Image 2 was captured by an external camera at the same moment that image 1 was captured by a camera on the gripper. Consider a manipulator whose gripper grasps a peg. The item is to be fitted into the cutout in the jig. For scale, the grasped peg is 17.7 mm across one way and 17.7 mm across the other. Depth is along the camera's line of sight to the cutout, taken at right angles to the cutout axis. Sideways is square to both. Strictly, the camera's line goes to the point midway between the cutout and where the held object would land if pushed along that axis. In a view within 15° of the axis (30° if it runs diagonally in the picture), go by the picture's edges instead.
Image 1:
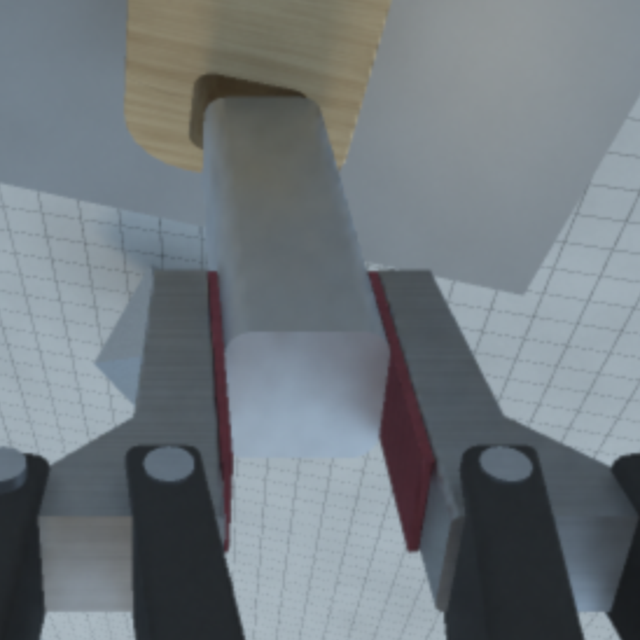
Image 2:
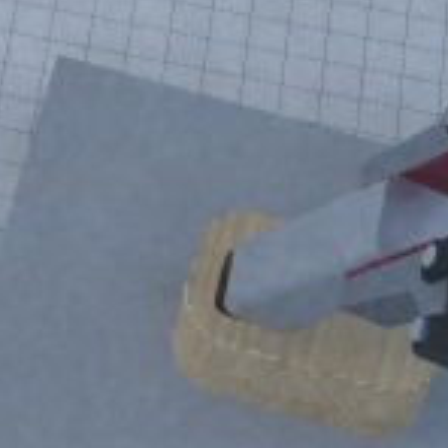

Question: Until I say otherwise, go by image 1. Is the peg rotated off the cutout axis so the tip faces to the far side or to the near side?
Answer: far side
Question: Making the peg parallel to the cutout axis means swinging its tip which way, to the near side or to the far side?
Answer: near side
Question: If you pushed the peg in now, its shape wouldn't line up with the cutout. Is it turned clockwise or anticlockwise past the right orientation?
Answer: It's turned anticlockwise past it.
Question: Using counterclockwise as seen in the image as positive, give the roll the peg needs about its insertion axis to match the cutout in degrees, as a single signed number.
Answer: -5
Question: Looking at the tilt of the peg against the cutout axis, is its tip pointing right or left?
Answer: left
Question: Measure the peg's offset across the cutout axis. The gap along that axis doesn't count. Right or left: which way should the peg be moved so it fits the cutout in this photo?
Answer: left
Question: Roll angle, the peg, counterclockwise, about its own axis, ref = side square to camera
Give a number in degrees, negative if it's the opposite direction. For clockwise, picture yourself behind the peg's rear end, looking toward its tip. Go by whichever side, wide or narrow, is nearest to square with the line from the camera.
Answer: -11
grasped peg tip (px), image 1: [260, 150]
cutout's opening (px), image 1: [248, 121]
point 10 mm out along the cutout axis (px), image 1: [236, 170]
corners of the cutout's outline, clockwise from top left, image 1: [195, 69], [315, 93], [297, 170], [187, 147]
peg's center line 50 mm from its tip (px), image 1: [294, 345]
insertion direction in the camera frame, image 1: [0.23, -0.80, 0.55]
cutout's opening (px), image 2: [259, 289]
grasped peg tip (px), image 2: [264, 287]
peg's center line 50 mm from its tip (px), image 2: [391, 237]
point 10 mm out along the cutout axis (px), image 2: [268, 265]
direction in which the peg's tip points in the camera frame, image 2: [-0.37, 0.30, 0.88]
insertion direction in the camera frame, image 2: [-0.04, 0.61, 0.79]
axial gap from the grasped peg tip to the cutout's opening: 0.57 cm
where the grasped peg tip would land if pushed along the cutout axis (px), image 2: [259, 301]
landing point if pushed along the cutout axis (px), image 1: [267, 123]
